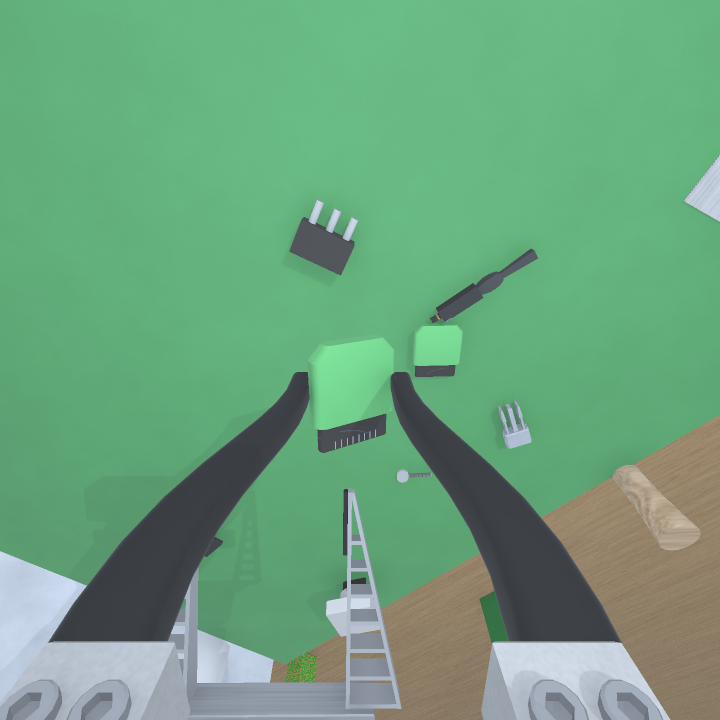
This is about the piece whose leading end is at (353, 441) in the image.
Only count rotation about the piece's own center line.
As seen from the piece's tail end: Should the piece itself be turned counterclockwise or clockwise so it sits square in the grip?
clockwise
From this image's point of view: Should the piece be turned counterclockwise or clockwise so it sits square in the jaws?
clockwise
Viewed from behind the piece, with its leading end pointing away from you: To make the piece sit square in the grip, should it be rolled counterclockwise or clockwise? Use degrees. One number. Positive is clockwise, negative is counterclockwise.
+29.8
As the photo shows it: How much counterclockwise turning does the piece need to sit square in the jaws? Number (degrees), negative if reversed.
-29.8
